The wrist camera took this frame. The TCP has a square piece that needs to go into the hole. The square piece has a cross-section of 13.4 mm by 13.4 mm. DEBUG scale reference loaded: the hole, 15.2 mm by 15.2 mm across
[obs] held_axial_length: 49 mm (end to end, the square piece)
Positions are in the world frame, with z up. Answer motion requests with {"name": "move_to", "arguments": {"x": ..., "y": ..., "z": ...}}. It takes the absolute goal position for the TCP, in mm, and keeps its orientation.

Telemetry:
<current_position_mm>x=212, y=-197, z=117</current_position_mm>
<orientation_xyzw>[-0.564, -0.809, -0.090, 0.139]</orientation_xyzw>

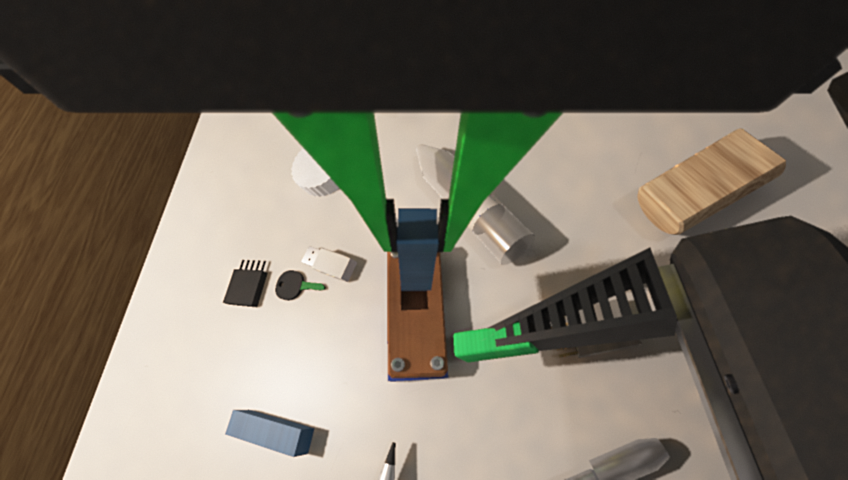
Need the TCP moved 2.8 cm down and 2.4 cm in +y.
{"name": "move_to", "arguments": {"x": 212, "y": -173, "z": 89}}
